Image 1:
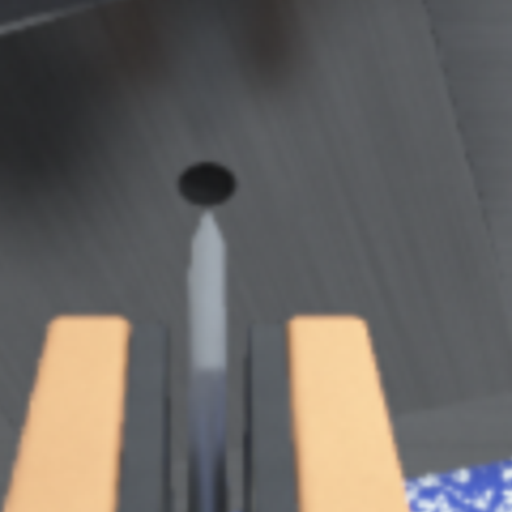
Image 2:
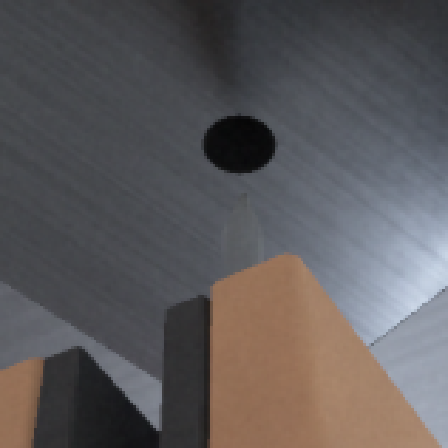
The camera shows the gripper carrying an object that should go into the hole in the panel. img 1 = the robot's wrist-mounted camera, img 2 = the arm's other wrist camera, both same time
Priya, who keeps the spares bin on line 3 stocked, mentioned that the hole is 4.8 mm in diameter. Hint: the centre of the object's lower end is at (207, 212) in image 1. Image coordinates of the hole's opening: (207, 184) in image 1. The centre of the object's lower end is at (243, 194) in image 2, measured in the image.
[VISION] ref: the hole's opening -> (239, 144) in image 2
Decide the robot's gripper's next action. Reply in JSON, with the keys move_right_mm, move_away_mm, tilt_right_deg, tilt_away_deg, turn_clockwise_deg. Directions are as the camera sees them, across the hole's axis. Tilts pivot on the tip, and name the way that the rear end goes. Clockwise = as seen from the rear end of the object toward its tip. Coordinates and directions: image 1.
{"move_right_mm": -0.1, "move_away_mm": 0.8, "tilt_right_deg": 0, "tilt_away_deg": 0, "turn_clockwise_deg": 0}
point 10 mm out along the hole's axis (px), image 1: (206, 275)
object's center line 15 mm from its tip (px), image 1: (207, 364)
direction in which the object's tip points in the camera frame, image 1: [0.00, -0.60, 0.80]
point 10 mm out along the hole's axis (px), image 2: (236, 248)
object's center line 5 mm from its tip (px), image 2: (242, 248)
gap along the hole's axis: 4.1 mm
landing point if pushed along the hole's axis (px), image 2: (244, 154)
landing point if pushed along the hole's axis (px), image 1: (207, 176)

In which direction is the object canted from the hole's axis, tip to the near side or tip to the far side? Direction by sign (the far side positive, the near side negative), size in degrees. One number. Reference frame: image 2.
0.0
